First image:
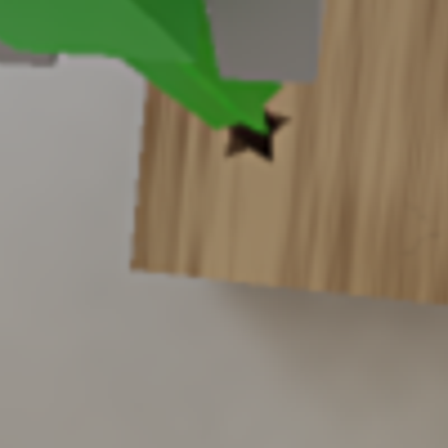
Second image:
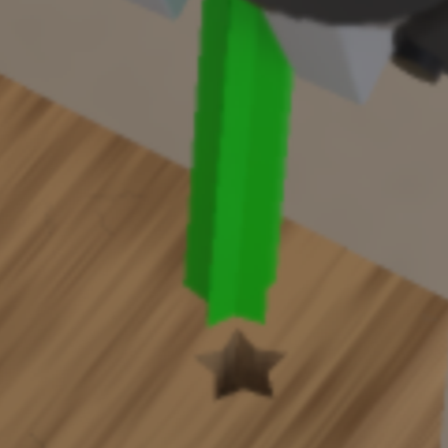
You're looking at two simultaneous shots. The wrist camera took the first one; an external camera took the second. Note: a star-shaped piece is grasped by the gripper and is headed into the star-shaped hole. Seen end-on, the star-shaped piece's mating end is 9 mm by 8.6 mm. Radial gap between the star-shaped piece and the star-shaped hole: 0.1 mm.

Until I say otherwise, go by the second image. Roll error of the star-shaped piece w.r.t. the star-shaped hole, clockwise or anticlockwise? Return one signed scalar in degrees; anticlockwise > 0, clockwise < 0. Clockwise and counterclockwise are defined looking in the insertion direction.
2
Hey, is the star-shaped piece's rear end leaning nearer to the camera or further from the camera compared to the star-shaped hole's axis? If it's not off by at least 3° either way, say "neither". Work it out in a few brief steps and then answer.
Tip at [231, 297]
30 mm back along its center line: [246, 97]
If it were straight, that would be at [241, 95]
The difference has a component of 1.9 px nearer to the camera
At about 8.17 px/mm, that's 1.9 / 8.17 = 0.2 mm
Its rear end leans asin(0.2 / 30) = 0° that way
Final answer: neither
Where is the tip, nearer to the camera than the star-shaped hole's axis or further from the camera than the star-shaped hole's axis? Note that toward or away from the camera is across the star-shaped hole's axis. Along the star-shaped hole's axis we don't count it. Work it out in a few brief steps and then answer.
Tip at [231, 297], star-shaped hole at [241, 367]
Gap along the axis ≈ 12.2 mm
Pushed straight in, it lands at [227, 375]
Its miss has a component of 8.9 px nearer to the camera
Scale that way ≈ 8.09 px/mm
Offset = 8.9 / 8.09 = 1.1 mm
Final answer: nearer
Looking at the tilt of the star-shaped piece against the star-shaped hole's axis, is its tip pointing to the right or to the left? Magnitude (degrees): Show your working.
Tip at [231, 297]
30 mm back along its center line: [246, 97]
If it were straight, that would be at [241, 95]
The difference has a component of 5.7 px to the right
At about 10.77 px/mm, that's 5.7 / 10.77 = 0.5 mm
Its rear end leans asin(0.5 / 30) = 1° that way, so its tip points to the left
Final answer: left, 1°
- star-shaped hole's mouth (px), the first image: [251, 127]
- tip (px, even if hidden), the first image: [243, 97]
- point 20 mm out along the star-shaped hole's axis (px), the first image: [226, 100]
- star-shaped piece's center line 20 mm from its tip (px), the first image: [209, 63]
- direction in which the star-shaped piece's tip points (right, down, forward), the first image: [0.07, -0.12, 0.99]
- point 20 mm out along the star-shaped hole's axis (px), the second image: [247, 238]
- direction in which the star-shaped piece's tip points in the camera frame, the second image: [0.01, 0.72, 0.70]
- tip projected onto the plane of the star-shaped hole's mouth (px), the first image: [257, 114]
